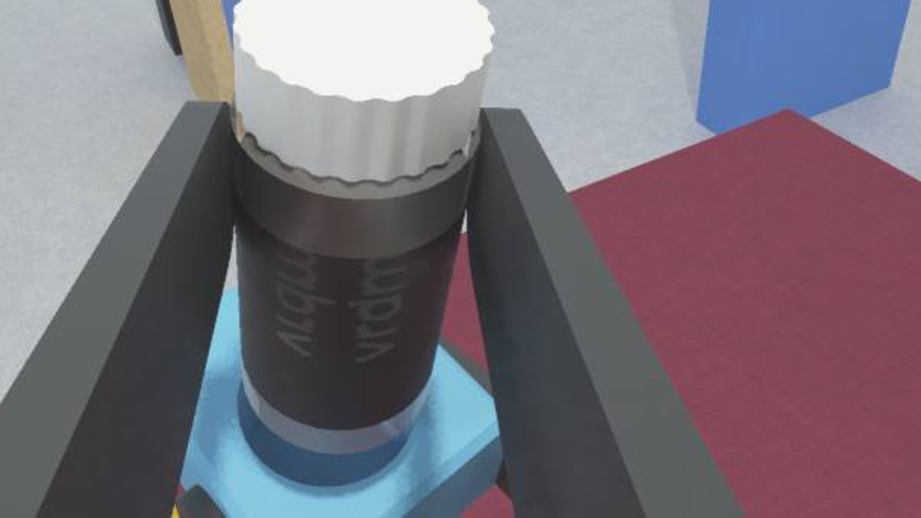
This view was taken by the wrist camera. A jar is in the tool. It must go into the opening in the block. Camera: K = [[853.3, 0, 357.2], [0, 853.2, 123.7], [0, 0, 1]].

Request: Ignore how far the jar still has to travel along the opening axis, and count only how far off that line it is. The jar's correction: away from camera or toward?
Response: Away from the camera.
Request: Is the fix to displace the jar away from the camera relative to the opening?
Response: Yes
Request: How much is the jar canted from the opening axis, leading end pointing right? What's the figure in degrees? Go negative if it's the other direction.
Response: -2
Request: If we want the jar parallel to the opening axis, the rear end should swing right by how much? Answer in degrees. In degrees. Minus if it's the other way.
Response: -2
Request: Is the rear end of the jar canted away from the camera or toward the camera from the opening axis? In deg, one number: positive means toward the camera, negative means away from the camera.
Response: -3
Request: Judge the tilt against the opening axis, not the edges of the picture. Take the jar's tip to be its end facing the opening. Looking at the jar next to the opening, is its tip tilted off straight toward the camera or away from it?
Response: Its tip is tilted off toward the camera.
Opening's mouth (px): (327, 397)
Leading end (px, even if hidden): (336, 372)
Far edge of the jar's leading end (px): (336, 305)
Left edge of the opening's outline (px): (237, 396)
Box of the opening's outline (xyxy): [237, 320, 416, 487]
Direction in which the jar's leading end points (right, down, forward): [-0.06, 0.76, 0.65]
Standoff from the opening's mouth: 14.6 mm
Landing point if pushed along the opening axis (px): (335, 412)
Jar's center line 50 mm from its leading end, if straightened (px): (340, 179)
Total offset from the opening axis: 3.4 mm
